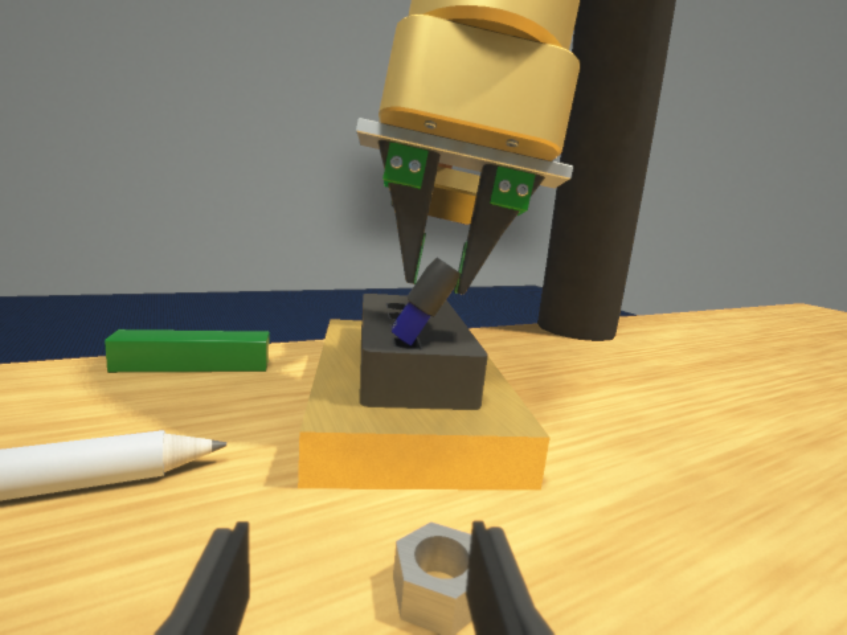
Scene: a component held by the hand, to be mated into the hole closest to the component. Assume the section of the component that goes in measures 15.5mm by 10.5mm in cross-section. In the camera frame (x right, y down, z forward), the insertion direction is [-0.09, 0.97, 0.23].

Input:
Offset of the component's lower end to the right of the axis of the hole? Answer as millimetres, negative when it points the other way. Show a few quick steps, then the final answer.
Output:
Lower end at (401,335), hole at (406,342)
Gap along the axis ≈ 3.7 mm
Pushed straight in, it lands at (400,342)
Its miss has a component of 6.5 px left
Scale that way ≈ 2.16 px/mm
Offset = 6.5 / 2.16 = 3.0 mm
=> -3.0

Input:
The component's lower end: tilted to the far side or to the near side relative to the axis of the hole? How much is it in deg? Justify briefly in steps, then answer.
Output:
If it were straight, the component would be seen about 73° from end-on
It's seen about 78° from end-on
Its top leans 78 - 73 = 5° to the far side, so its lower end points to the near side
=> 5 deg to the near side

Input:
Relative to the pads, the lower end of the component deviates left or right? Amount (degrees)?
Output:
22 deg left

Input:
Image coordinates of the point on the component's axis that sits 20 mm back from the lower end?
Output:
(425,299)

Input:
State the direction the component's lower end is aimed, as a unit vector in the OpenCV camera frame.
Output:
[-0.56, 0.82, 0.13]

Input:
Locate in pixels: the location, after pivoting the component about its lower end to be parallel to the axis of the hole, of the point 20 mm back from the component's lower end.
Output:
(404,293)

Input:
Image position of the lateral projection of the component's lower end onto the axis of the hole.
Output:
(407,335)
